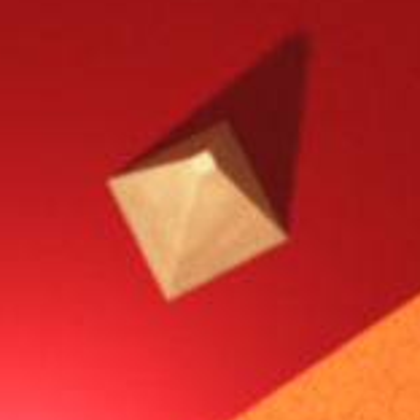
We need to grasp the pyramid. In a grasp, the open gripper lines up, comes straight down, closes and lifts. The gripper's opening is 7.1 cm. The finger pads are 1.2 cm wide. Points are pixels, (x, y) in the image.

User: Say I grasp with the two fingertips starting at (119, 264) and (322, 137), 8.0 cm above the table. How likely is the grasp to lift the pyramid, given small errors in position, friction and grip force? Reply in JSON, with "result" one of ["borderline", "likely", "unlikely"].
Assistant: {"result": "likely"}
